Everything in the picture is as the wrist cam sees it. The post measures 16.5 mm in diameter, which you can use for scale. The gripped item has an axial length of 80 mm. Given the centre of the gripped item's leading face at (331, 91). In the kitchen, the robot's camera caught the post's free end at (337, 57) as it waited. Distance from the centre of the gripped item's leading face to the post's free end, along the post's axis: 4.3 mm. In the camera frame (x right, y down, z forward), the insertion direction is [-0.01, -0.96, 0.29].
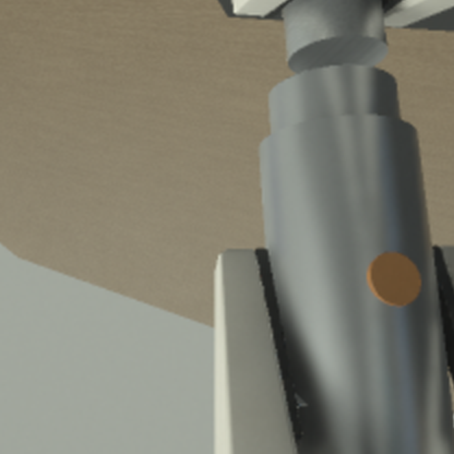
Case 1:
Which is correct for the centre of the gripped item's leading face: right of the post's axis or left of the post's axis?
Left
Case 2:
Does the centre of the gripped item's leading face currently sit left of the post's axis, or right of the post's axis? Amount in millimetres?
Left, 1.6 mm
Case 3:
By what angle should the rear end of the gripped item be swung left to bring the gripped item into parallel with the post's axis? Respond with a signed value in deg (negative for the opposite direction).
-1
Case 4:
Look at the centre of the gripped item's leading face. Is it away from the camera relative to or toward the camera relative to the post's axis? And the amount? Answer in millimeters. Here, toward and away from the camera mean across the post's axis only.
Away, 4.1 mm
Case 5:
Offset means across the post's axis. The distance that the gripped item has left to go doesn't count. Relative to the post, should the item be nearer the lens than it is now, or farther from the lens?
Nearer
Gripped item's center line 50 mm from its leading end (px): (359, 381)
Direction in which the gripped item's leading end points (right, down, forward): [0.00, -0.96, 0.29]
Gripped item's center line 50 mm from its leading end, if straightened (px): (364, 381)
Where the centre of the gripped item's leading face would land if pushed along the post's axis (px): (328, 68)
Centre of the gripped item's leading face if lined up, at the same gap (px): (339, 80)
